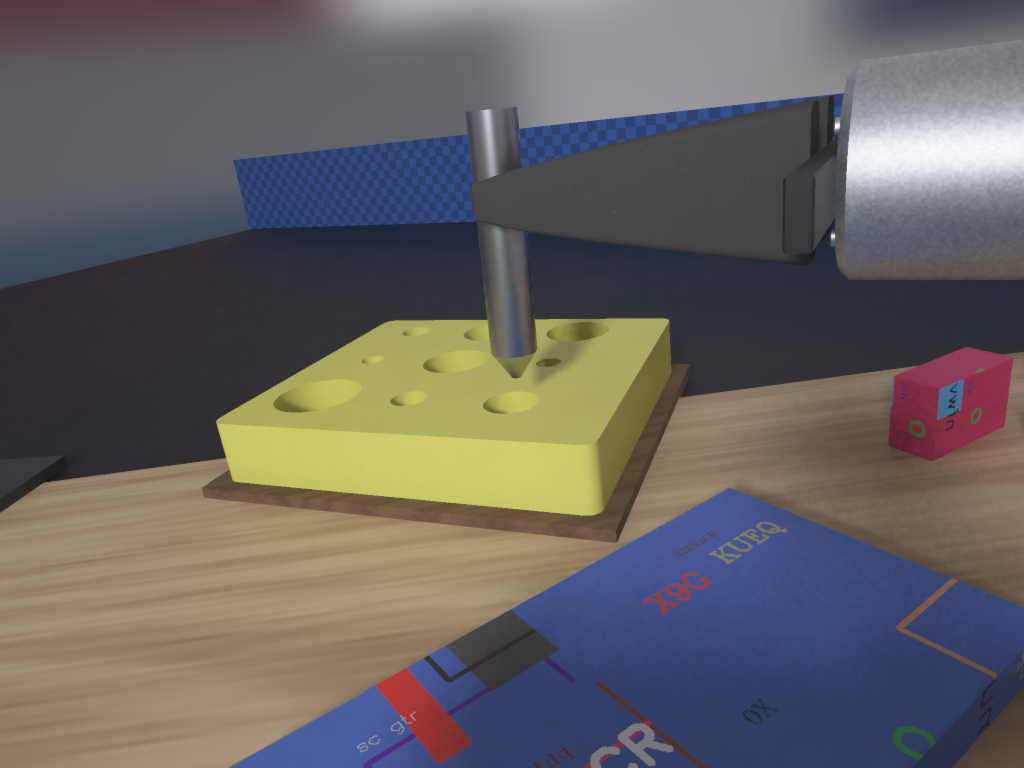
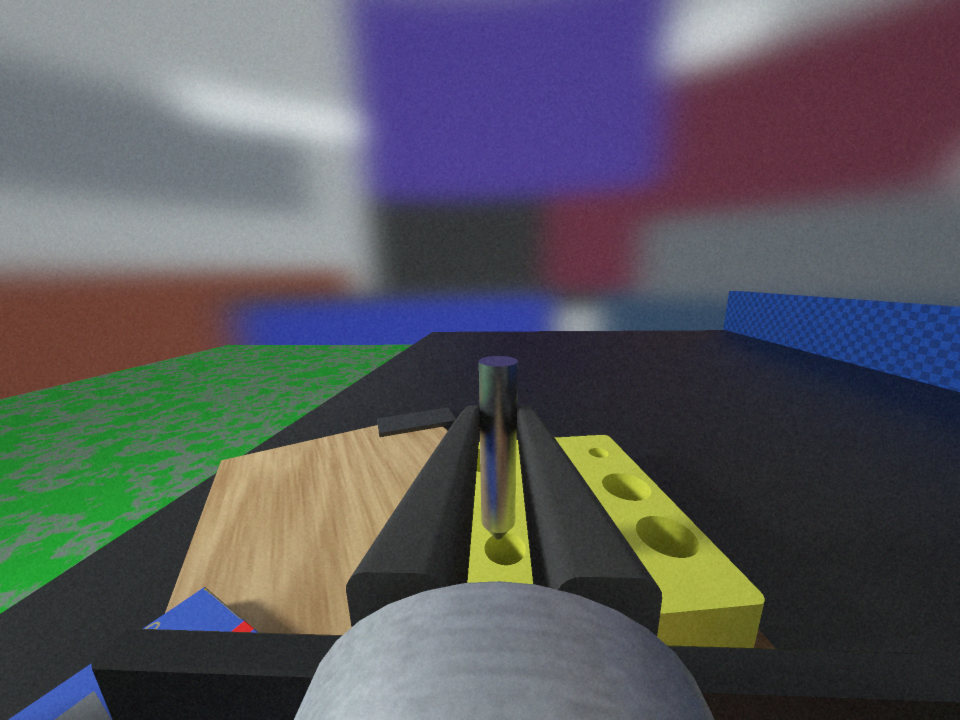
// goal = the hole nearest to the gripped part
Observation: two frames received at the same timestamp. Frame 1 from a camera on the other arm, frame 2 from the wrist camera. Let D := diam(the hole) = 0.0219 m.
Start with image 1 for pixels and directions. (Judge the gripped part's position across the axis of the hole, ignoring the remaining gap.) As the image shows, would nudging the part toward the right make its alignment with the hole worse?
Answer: Yes
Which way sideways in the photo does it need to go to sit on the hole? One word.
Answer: left
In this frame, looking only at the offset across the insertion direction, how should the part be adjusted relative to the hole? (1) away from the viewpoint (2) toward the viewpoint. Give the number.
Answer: 1
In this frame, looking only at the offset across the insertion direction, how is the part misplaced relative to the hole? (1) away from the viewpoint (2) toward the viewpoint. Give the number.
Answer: 2
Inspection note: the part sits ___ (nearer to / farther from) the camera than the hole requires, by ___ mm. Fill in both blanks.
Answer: Nearer to, 6 mm
